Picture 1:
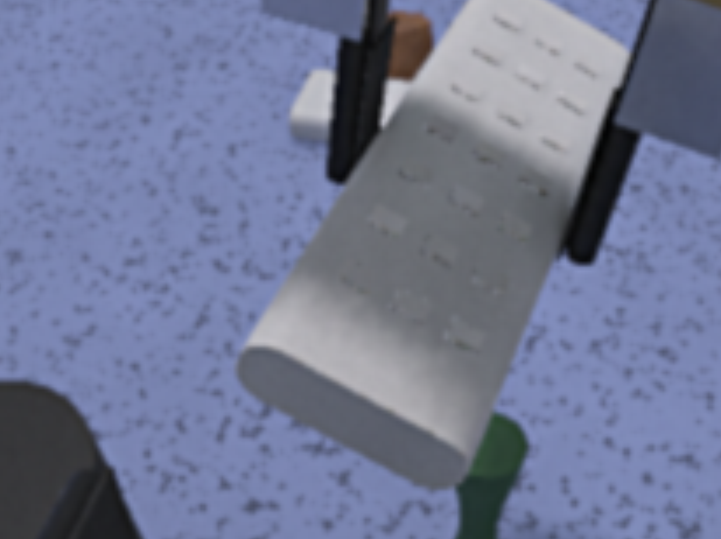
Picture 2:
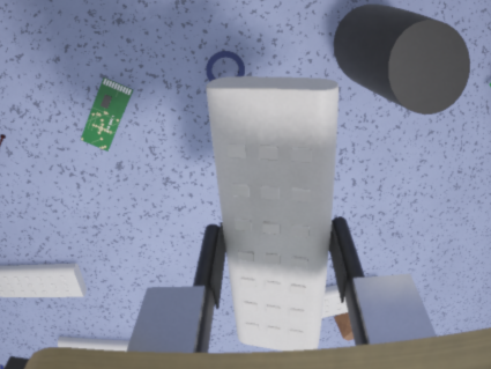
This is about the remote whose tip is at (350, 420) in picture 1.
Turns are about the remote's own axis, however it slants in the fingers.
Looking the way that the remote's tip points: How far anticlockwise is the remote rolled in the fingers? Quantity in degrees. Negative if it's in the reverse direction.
14
